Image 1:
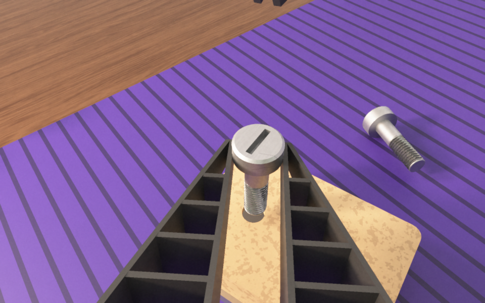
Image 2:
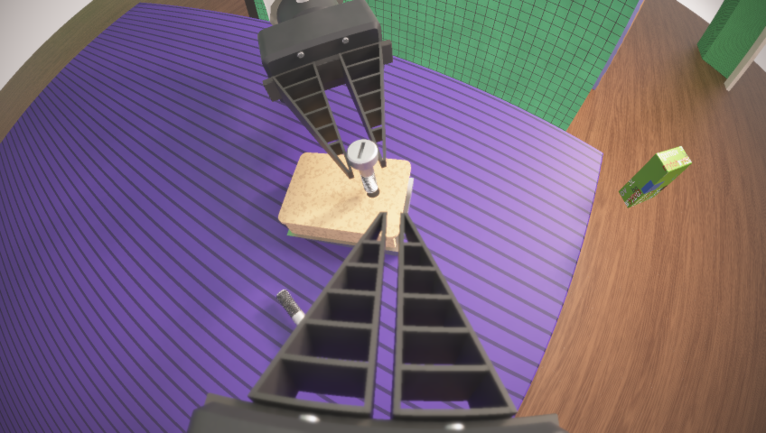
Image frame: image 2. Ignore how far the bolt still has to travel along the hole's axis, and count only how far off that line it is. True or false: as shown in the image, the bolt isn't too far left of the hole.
False
